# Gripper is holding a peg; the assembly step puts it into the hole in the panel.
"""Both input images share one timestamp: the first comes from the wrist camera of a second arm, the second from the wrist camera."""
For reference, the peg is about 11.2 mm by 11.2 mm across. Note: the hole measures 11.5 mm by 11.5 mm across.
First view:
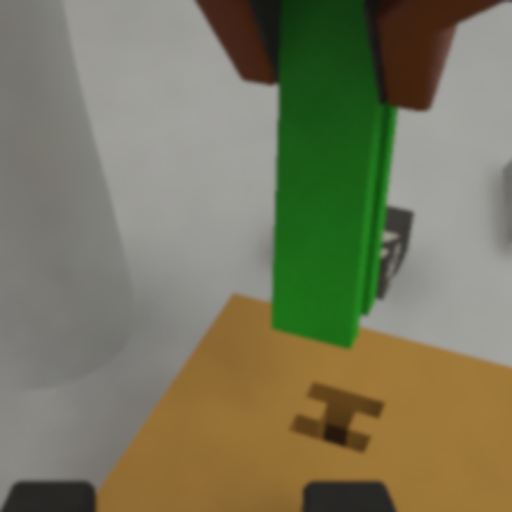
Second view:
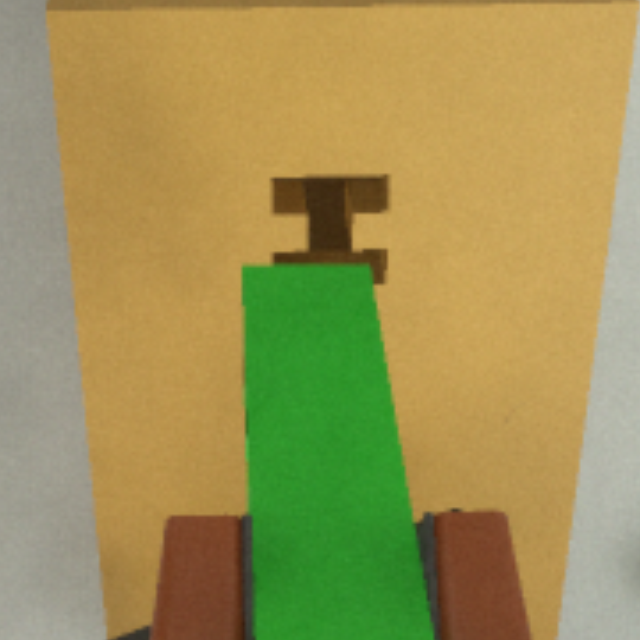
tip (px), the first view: (323, 315)
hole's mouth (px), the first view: (337, 416)
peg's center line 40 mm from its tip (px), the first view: (345, 30)
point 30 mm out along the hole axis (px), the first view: (360, 249)
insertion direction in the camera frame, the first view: [-0.01, 0.76, 0.65]
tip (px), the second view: (305, 322)
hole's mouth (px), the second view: (330, 232)
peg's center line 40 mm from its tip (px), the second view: (331, 592)
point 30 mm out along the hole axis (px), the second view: (359, 386)
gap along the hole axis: 18.0 mm
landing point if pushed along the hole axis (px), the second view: (292, 235)
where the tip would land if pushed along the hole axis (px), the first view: (313, 409)

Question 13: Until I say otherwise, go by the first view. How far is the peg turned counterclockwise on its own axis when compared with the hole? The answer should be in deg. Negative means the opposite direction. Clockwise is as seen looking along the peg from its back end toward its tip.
-1

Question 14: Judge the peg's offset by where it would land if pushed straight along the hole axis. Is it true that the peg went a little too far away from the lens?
Yes

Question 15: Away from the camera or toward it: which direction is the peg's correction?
Toward the camera.

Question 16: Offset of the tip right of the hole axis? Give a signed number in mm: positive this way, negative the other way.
-3.7

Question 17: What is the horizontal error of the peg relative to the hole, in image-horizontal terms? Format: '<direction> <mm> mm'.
left 3.7 mm

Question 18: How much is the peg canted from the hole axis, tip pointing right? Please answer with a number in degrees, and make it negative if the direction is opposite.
+1

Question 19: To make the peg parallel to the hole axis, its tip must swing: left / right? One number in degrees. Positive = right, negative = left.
-1
